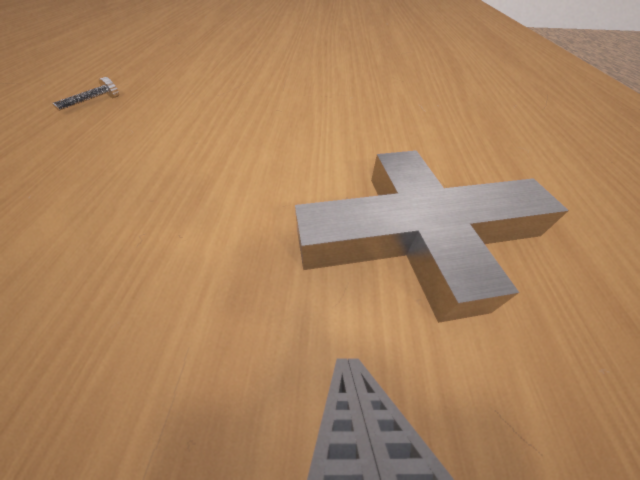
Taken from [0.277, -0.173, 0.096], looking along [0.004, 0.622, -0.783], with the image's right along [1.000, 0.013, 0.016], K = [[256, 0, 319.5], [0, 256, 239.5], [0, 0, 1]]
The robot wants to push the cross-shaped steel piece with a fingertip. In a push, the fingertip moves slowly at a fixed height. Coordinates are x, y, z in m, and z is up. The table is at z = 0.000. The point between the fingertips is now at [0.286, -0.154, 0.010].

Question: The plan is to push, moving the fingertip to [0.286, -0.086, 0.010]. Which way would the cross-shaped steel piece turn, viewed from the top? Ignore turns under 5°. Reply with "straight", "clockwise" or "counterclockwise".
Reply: clockwise

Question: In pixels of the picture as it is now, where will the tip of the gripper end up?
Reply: [339, 209]

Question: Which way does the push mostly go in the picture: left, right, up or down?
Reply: up
